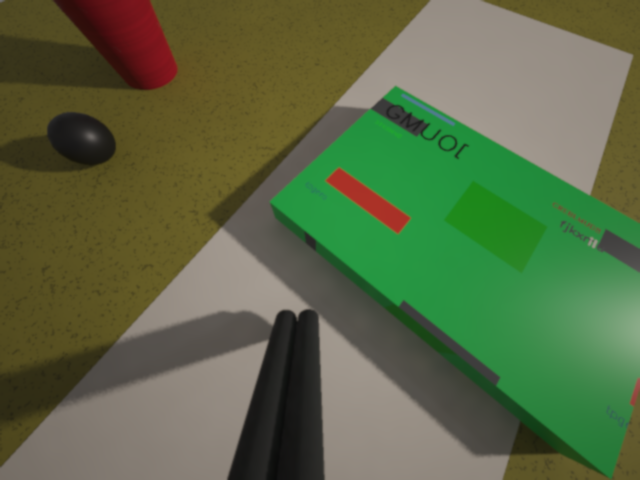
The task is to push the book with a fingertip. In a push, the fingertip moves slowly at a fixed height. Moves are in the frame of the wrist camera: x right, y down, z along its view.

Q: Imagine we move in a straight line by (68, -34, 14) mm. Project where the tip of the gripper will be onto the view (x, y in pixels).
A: (411, 259)

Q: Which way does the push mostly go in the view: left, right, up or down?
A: right

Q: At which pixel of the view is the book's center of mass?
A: (460, 231)

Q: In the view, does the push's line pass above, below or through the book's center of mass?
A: Through it

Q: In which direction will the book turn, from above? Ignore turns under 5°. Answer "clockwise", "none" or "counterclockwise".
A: none

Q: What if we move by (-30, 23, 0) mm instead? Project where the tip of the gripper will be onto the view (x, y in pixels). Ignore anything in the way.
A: (243, 364)
